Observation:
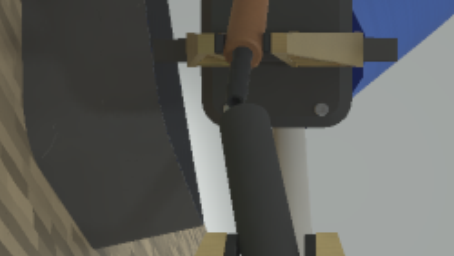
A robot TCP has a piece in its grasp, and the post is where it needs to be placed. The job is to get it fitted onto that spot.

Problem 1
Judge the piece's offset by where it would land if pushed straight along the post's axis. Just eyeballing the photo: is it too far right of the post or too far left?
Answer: It's too far right.

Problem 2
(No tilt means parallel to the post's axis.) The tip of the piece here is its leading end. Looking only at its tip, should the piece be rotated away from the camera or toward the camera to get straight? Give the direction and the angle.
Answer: Away from the camera, 7.4°

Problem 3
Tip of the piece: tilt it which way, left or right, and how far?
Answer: 12.9° to the right

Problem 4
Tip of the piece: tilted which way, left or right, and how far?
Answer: 12.9° to the left

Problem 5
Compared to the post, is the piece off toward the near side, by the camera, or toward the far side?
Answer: Toward the near side, 1.7 mm.

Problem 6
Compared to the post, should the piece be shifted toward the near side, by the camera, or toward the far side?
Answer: Toward the far side, 1.7 mm.

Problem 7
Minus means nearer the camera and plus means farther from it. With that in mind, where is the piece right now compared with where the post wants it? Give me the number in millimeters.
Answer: -1.7 mm
